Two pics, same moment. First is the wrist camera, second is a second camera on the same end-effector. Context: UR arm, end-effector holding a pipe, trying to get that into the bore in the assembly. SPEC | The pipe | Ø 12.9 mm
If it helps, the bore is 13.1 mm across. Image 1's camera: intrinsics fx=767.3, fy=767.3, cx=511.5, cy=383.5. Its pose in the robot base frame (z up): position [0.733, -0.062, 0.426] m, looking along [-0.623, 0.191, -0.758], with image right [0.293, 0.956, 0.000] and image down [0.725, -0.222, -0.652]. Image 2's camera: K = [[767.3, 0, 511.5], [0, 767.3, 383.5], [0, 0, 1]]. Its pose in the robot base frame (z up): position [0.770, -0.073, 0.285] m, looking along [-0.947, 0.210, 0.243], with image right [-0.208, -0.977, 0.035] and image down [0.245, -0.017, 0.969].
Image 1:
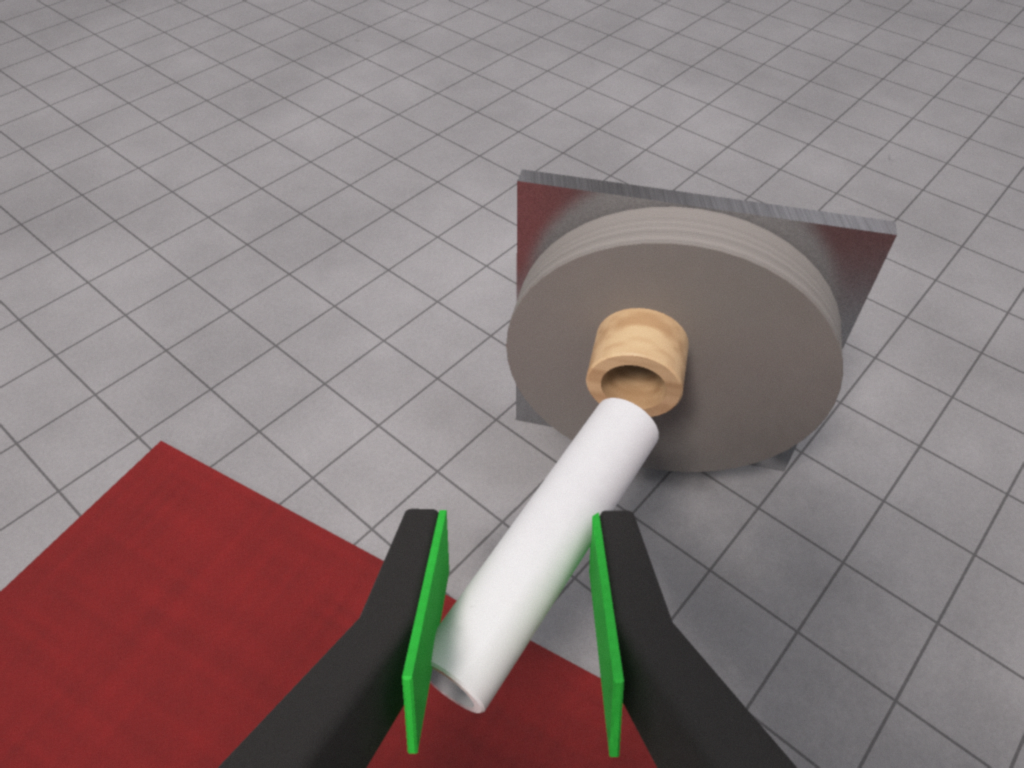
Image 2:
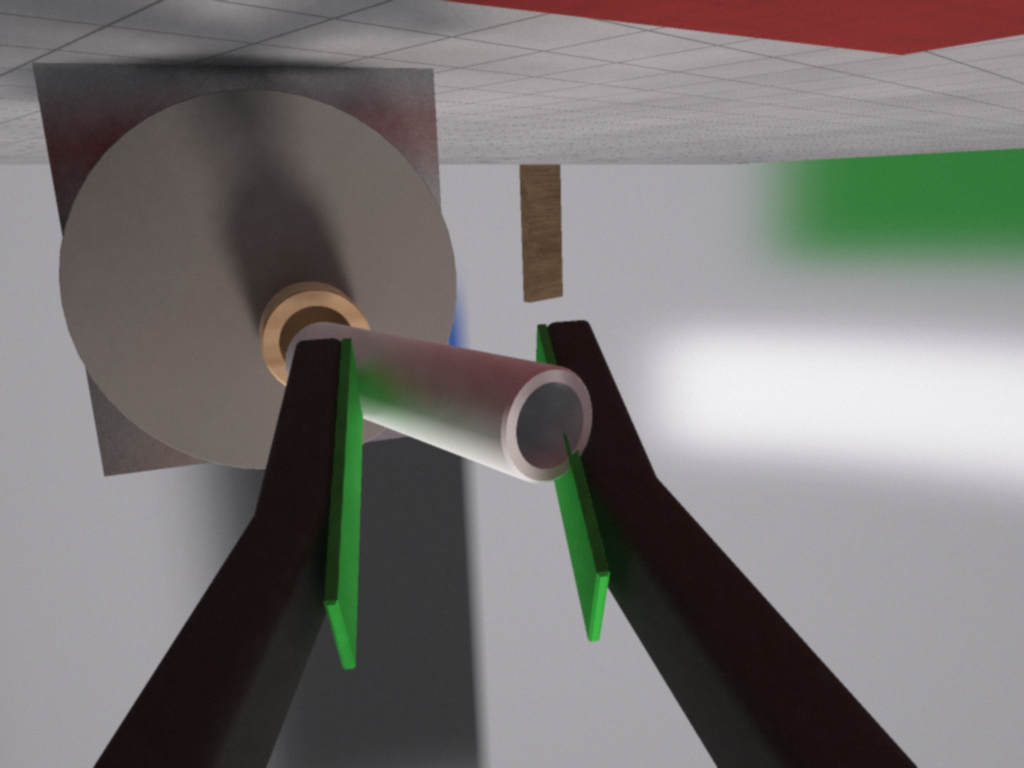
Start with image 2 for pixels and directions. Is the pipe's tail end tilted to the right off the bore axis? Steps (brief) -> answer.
Tip at (323,360)
50 mm back along its center line: (506,413)
If it were straight, that would be at (367,451)
The difference has a component of 146.1 px to the right
At about 8.9 px/mm, that's 146.1 / 8.9 = 16.4 mm
Its tail end leans asin(16.4 / 50) = 19° that way, so its tip points to the left
Final answer: yes
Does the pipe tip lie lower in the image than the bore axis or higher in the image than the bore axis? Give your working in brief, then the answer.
Tip at (323,360), bore at (317,342)
Gap along the axis ≈ 10.2 mm
Pushed straight in, it lands at (317,349)
Its miss has a component of 7.2 px toward the bottom of the picture
Scale that way ≈ 5.55 px/mm
Offset = 7.2 / 5.55 = 1.3 mm
Final answer: lower
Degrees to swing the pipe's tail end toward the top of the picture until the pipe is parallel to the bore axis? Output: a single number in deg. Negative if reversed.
-2
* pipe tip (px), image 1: (627,423)
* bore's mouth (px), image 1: (633,387)
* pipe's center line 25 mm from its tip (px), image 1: (559,522)
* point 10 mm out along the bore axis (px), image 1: (626,426)
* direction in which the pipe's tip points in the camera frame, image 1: [0.54, -0.65, 0.53]
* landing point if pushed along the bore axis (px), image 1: (634,383)
